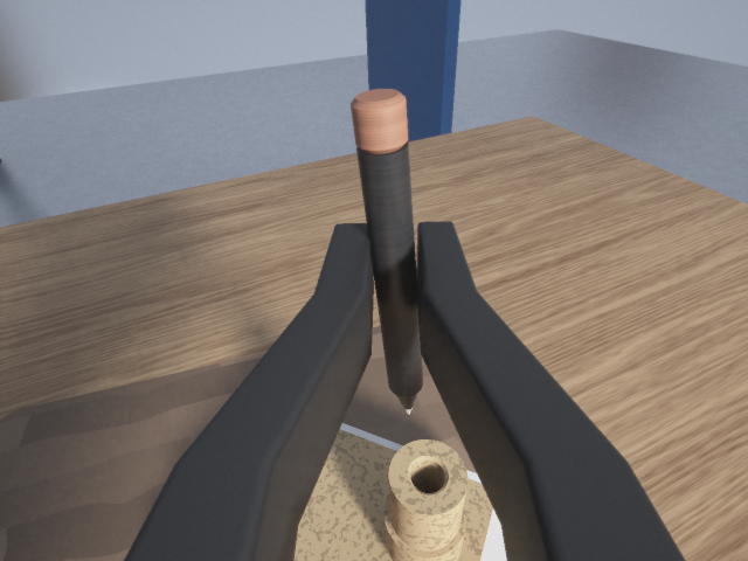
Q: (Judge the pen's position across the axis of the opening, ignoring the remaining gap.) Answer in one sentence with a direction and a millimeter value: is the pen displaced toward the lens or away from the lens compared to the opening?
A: It is displaced 5.9 mm away from the lens.

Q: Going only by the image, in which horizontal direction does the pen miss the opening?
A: Leftward

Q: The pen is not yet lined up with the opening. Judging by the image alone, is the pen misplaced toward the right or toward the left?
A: Toward the left

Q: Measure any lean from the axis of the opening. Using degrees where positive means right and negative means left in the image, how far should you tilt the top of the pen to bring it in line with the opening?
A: 4°
